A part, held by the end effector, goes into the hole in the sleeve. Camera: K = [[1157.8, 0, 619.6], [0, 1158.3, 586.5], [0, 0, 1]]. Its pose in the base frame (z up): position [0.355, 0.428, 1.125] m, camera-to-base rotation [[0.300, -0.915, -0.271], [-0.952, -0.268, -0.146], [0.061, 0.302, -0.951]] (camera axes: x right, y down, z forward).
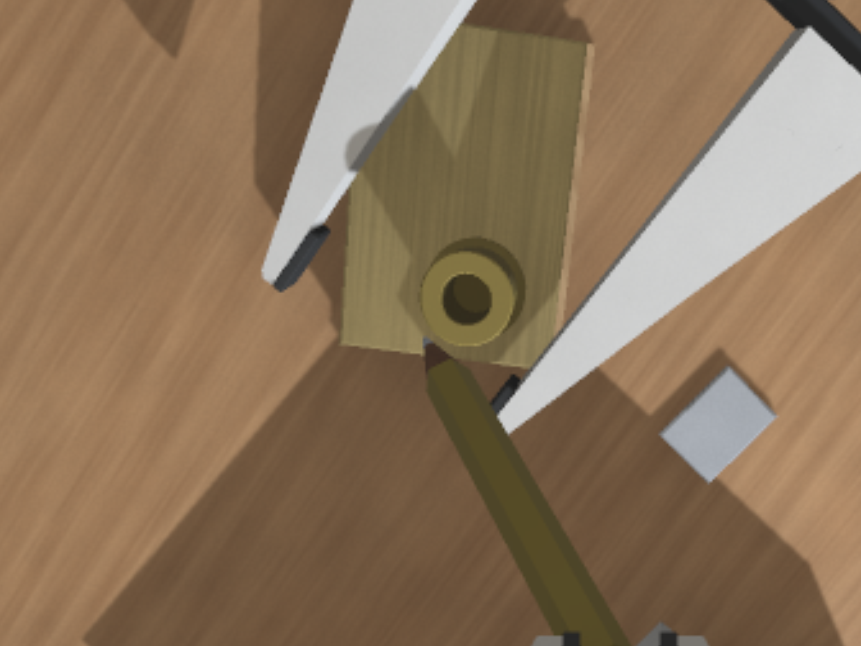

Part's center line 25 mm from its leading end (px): (464, 409)

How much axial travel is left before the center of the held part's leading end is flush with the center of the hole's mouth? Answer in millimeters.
Unclear when looking along the axis: about 0 to 17 mm. A side view would help.
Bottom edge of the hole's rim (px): (467, 324)

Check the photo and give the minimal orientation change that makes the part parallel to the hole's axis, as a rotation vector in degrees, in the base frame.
[-27, 18, 0]
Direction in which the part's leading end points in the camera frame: [-0.39, -0.65, 0.65]
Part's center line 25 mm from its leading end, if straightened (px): (410, 353)

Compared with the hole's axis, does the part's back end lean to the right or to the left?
Right

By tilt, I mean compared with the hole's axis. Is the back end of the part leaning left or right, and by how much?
Right, 20°
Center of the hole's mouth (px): (466, 299)

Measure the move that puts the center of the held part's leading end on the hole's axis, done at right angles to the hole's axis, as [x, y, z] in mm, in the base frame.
[8.4, -5.0, 0.0]

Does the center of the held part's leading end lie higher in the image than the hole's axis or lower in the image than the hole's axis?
Lower

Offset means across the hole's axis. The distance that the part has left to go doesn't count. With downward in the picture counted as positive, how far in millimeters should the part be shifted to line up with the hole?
-6.5 mm

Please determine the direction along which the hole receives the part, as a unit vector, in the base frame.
[0.00, 0.00, -1.00]

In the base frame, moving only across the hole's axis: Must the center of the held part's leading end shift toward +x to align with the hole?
Yes
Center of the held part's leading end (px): (424, 338)
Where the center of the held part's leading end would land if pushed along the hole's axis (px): (431, 332)

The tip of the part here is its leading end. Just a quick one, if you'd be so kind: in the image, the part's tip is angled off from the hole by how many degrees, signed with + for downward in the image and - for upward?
-25°
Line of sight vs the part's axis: 34 deg
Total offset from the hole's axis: 9.8 mm
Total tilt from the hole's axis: 33 deg
